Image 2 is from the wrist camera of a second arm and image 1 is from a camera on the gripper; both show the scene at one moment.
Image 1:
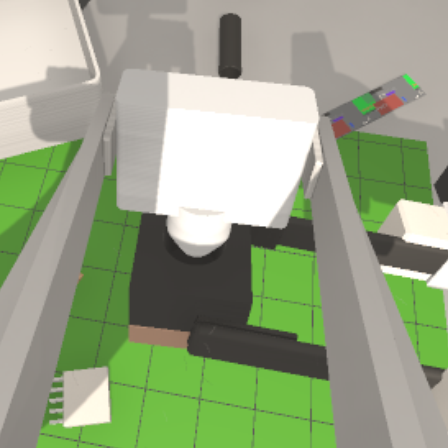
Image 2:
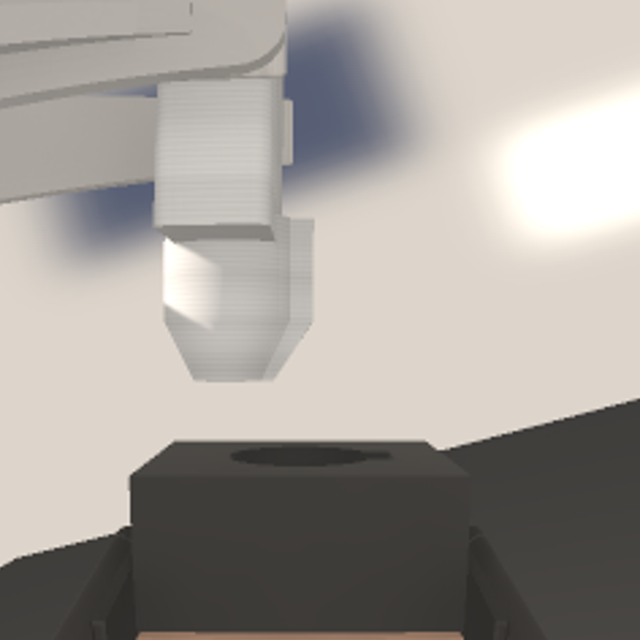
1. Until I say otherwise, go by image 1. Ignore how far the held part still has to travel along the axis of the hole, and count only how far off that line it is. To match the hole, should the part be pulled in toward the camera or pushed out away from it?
Pushed out
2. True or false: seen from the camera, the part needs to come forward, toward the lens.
False
